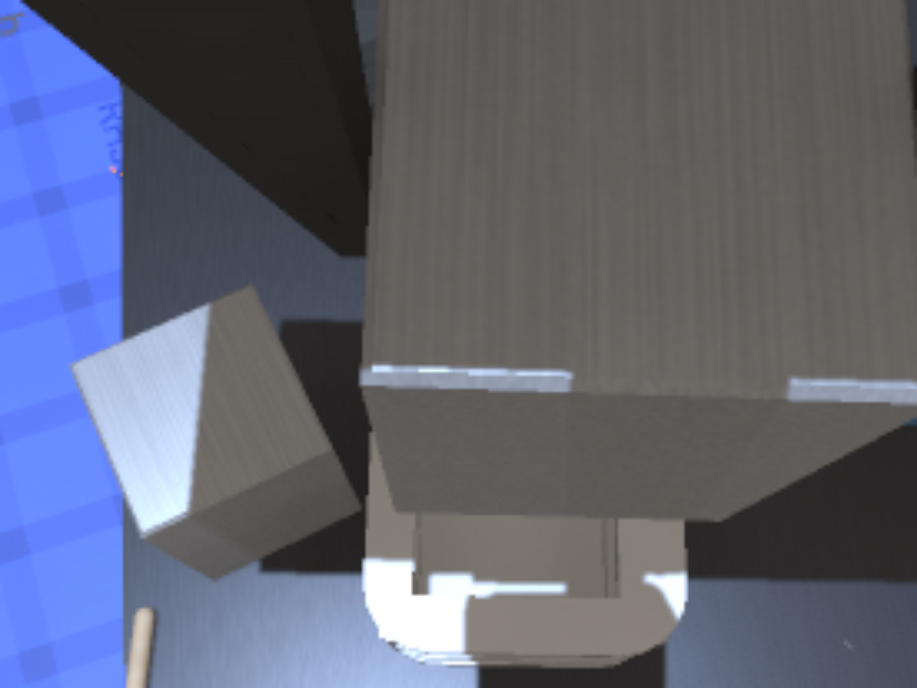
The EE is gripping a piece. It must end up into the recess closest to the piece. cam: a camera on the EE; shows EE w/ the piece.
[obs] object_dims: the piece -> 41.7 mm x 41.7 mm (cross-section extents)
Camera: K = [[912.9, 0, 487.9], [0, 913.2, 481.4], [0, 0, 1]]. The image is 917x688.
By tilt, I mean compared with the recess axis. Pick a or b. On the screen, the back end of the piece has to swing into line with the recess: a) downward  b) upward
b
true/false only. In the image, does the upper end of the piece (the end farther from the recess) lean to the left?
false
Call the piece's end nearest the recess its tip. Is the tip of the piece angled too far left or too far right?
Too far left
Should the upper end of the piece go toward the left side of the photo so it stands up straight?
Yes
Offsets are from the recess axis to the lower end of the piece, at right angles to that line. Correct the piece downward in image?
No
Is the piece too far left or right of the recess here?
right
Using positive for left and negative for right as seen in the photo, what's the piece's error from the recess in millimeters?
-2 mm
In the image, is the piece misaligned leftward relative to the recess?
No
